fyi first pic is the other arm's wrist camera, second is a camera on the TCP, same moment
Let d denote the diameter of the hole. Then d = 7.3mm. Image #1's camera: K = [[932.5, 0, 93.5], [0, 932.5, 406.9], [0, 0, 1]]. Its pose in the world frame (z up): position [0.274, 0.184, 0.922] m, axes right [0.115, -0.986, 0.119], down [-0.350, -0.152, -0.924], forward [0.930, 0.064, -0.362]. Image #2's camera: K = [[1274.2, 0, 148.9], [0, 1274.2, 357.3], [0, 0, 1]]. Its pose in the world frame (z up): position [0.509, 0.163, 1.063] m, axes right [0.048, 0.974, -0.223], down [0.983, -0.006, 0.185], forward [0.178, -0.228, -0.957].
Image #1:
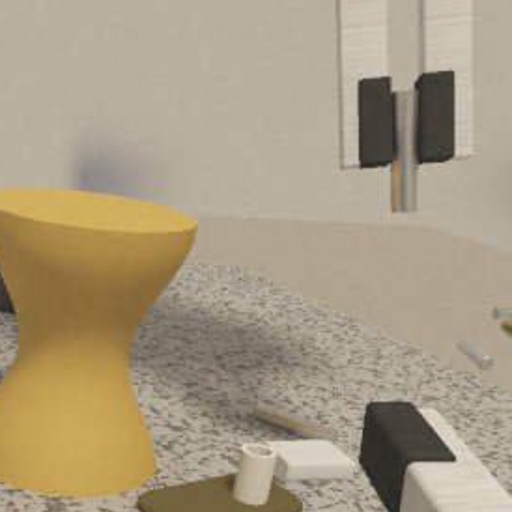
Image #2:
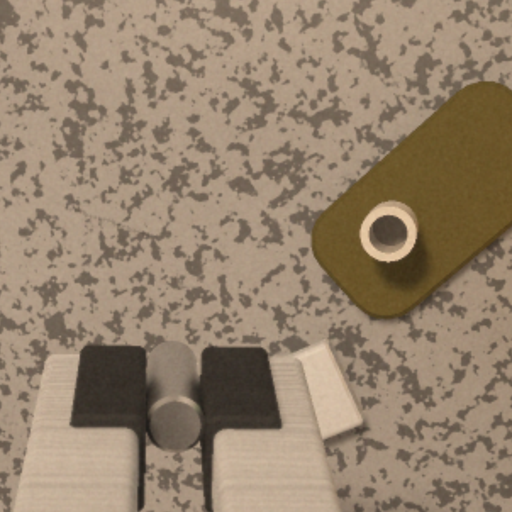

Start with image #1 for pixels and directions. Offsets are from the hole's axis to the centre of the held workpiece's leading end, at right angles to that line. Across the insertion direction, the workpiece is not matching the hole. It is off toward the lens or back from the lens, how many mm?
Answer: Back from the lens, 16 mm.
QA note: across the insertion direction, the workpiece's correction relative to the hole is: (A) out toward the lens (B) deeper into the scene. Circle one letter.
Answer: A
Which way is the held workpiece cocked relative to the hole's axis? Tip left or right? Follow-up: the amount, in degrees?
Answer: 12.7° right
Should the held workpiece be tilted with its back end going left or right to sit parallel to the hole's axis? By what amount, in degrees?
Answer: 12.7° right
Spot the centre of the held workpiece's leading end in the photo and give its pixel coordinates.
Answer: (404, 211)
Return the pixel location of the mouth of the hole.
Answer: (259, 450)
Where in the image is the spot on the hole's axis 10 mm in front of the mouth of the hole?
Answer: (265, 419)
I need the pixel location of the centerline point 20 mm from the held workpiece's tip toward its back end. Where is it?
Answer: (404, 136)
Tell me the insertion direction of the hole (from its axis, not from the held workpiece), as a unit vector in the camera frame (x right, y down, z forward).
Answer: [-0.12, 0.92, 0.36]
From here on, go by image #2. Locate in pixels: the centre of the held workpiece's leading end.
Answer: (172, 364)
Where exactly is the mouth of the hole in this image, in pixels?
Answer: (388, 234)
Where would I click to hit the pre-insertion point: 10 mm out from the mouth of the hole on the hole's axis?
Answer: (385, 239)
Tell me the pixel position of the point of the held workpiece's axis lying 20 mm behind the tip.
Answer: (174, 399)
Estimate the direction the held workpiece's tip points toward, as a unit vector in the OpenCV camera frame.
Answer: [0.01, -0.22, 0.97]
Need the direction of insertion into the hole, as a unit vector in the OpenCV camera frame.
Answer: [0.22, -0.18, 0.96]
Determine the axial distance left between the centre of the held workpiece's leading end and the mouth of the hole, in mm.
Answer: 73
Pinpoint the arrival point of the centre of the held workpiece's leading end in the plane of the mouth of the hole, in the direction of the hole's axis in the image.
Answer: (248, 294)
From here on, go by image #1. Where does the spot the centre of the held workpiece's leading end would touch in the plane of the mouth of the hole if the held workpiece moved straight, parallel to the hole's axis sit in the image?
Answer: (346, 450)
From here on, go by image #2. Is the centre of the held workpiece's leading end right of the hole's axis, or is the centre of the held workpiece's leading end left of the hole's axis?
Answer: Left
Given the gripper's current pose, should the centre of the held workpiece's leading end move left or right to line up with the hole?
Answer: Right
